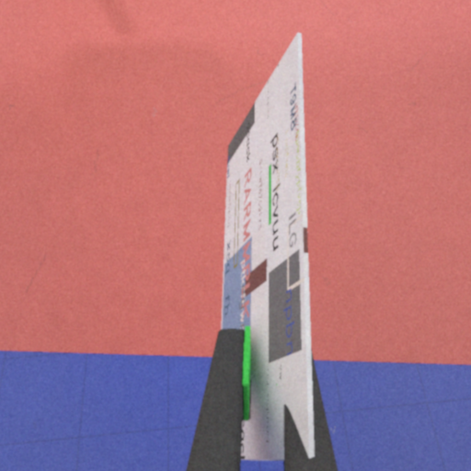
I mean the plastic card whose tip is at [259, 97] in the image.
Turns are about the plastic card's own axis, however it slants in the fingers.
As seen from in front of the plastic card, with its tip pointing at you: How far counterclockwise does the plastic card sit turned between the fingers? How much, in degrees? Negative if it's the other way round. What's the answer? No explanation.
20
